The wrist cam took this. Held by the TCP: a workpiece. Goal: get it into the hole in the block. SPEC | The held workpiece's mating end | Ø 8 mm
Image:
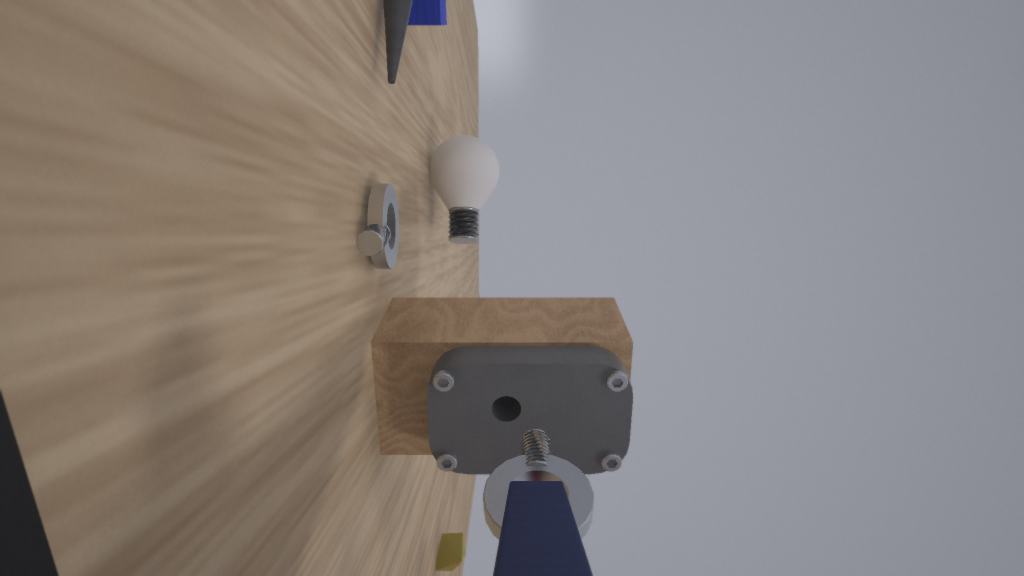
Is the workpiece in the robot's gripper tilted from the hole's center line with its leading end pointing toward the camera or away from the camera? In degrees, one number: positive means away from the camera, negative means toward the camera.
-10
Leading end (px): (535, 438)
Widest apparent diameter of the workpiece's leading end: 28 px
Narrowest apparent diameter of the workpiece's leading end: 20 px
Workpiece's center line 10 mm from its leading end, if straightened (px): (536, 461)
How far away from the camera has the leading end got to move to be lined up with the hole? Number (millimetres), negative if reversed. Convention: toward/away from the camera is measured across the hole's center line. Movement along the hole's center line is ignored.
3.3
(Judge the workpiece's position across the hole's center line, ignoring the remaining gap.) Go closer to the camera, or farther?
Farther.
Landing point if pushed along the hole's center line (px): (532, 399)
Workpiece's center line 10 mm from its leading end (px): (536, 466)
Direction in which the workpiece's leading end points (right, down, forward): [0.00, -0.50, 0.86]
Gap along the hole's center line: 21.1 mm
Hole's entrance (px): (506, 409)
